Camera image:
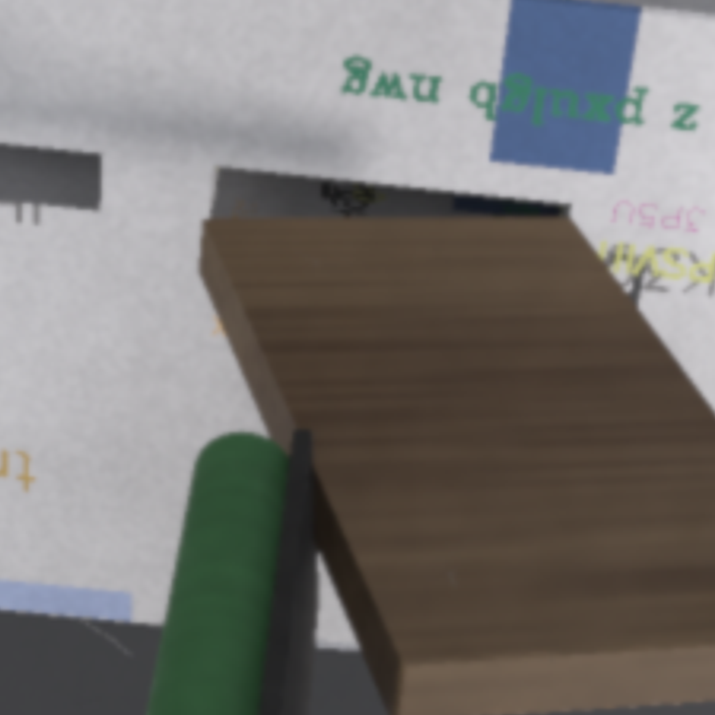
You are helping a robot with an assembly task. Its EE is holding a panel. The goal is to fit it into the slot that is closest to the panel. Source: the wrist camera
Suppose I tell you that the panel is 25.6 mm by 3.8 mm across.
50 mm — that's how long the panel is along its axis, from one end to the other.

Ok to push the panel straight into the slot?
Not yet. Tilt the panel's tail end 17° left, pivoting on its tip. Move the panel 4.4 mm away from the camera. Then push it straight in.
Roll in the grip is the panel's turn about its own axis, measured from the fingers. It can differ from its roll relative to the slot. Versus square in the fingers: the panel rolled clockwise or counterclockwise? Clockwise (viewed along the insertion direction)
clockwise
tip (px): (387, 242)
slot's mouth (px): (389, 213)
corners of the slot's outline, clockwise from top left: (212, 165), (571, 203), (563, 260), (208, 222)
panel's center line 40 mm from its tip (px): (579, 572)
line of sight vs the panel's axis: 30°
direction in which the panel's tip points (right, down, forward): [-0.27, -0.55, 0.79]
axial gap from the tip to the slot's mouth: 14.3 mm
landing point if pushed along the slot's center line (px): (392, 157)
